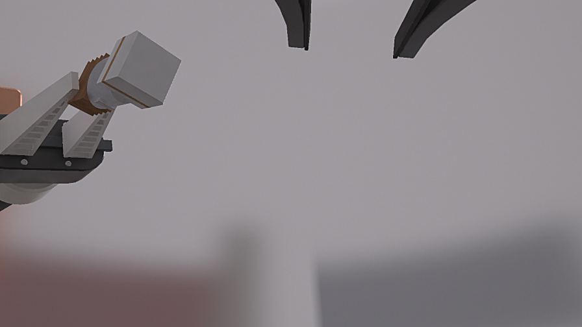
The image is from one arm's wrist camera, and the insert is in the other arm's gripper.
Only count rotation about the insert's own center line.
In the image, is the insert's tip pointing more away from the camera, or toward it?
Toward
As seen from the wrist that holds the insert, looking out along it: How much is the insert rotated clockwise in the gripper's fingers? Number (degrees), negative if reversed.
-22
